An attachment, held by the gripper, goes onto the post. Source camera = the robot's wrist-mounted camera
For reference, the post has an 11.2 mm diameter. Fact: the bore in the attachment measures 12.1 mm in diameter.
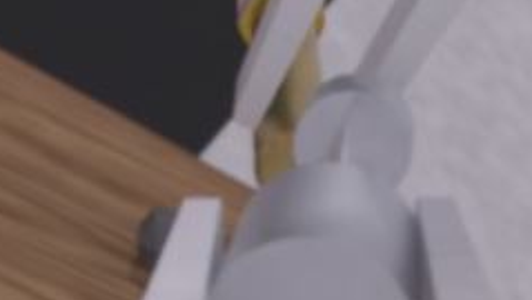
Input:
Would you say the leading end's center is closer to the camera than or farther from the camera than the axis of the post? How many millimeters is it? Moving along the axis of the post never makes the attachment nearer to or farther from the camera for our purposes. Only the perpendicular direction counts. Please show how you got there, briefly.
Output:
Leading end at [357, 127], post at [294, 171]
Gap along the axis ≈ 1.8 mm
Pushed straight on, it lands at [356, 121]
Its miss has a component of 41.2 px closer to the camera
Scale that way ≈ 6.61 px/mm
Offset = 41.2 / 6.61 = 6.2 mm
Answer: closer, 6.2 mm
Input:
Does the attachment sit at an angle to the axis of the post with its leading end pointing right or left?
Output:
right
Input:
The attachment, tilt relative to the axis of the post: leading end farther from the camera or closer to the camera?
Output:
farther
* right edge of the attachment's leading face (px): [414, 122]
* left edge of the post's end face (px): [260, 176]
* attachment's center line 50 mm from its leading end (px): [319, 291]
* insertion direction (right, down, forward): [-0.06, -0.54, 0.84]
